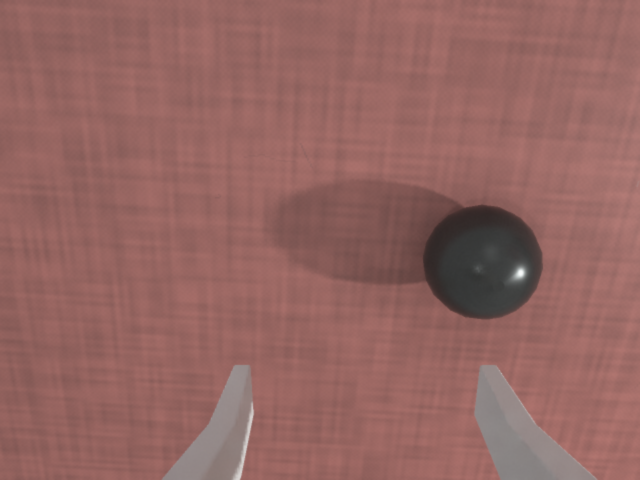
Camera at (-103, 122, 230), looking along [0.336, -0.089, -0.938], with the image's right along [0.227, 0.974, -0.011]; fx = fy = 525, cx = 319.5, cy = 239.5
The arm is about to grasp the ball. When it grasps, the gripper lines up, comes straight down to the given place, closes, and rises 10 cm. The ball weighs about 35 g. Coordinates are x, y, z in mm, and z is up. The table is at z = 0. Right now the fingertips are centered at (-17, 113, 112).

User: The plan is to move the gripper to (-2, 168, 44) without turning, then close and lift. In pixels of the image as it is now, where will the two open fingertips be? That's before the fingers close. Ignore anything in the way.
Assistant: (421, 287) and (576, 287)

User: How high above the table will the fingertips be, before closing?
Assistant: 44 mm

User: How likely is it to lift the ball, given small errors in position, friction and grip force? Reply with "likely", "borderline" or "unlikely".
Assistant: unlikely

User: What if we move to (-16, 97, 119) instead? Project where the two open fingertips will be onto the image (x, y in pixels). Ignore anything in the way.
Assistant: (191, 418) and (423, 419)

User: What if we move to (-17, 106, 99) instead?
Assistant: (237, 367) and (443, 367)

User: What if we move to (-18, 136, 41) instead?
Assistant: (332, 263) and (486, 263)

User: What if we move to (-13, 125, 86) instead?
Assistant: (303, 341) and (494, 341)

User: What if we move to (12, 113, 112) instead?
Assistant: (278, 471) and (489, 471)

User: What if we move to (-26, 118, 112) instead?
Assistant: (260, 357) and (491, 357)

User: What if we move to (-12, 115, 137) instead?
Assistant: (250, 472) and (516, 473)
